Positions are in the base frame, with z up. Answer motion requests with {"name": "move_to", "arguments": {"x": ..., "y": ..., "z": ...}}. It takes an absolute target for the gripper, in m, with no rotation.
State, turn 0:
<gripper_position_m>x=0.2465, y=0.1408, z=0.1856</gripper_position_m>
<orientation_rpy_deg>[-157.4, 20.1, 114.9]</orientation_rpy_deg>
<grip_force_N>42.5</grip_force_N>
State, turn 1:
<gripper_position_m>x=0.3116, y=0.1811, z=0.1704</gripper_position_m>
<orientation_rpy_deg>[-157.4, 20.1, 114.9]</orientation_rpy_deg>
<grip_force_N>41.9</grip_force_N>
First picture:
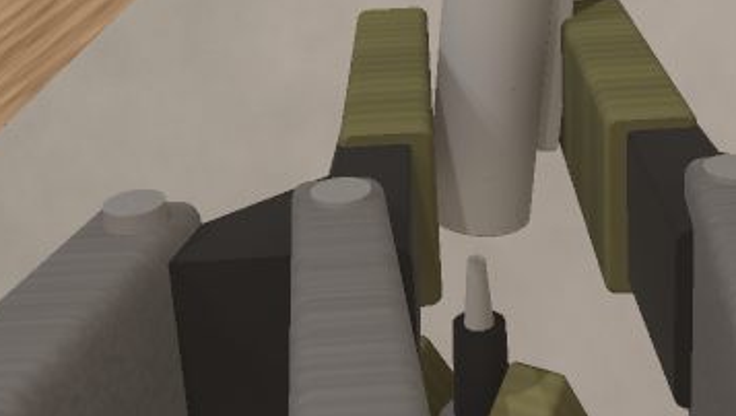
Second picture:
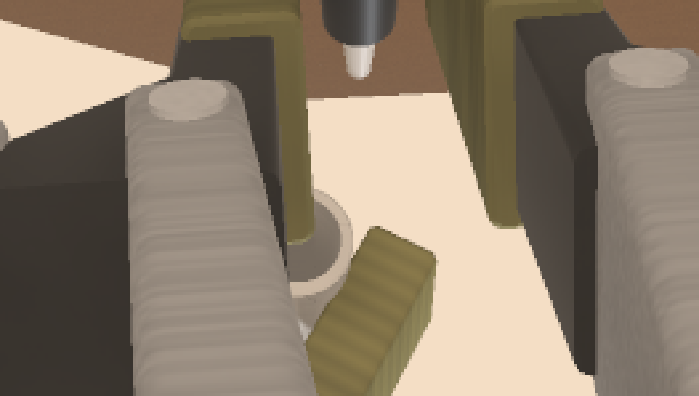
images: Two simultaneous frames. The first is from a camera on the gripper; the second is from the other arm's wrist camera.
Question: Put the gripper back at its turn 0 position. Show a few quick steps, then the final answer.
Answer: Now at x=0.3116, y=0.1811, z=0.1704
Move by x=-0.0651, y=-0.0403, z=0.0152
x: 0.3116 - 0.0651 = 0.2465
y: 0.1811 - 0.0403 = 0.1408
z: 0.1704 + 0.0152 = 0.1856
So: {"name": "move_to", "arguments": {"x": 0.2465, "y": 0.1408, "z": 0.1856}}

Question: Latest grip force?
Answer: 41.9 N
